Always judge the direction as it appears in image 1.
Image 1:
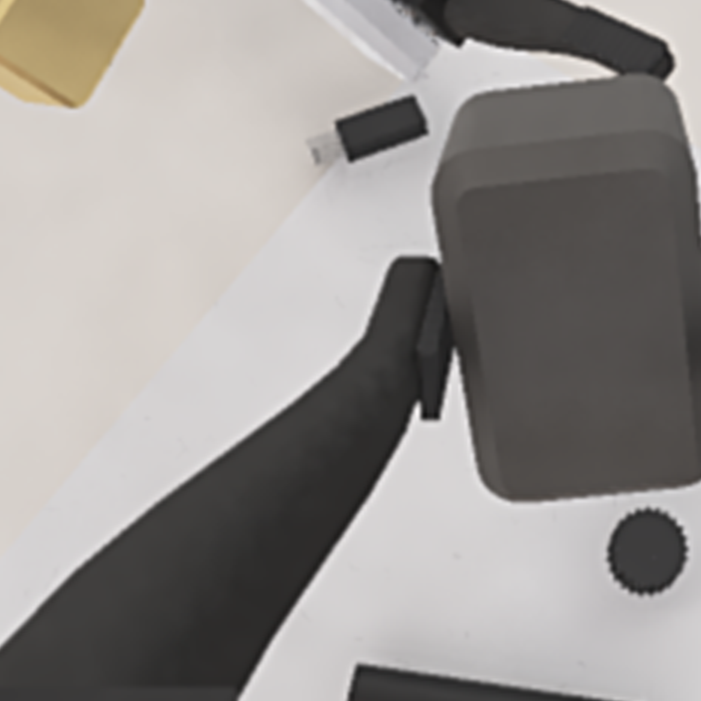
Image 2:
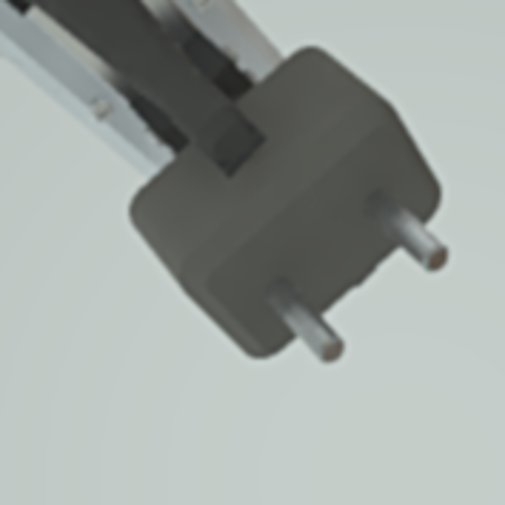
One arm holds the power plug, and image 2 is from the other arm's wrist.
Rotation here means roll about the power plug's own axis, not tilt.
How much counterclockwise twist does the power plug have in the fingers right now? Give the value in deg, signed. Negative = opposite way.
7
